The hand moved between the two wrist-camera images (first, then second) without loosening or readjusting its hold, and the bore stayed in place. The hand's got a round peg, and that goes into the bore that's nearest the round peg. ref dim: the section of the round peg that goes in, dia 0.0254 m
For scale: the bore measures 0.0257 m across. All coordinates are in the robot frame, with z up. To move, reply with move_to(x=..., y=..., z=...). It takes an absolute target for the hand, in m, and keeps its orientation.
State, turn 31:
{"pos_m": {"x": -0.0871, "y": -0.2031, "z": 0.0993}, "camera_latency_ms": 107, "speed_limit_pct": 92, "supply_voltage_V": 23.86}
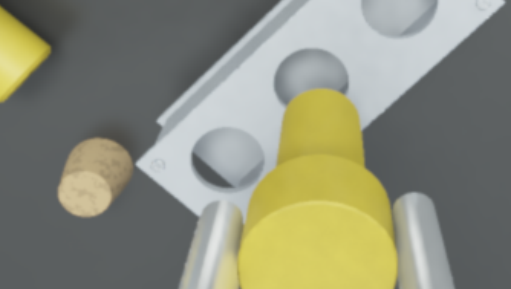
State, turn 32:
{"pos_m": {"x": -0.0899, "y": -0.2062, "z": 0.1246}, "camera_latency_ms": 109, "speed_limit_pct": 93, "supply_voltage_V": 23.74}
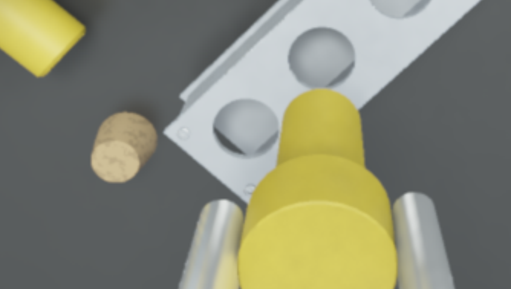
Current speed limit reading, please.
93%
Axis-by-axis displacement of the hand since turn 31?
{"x": -0.0028, "y": -0.0031, "z": 0.0253}
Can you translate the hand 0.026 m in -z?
move_to(x=-0.0899, y=-0.2062, z=0.0986)
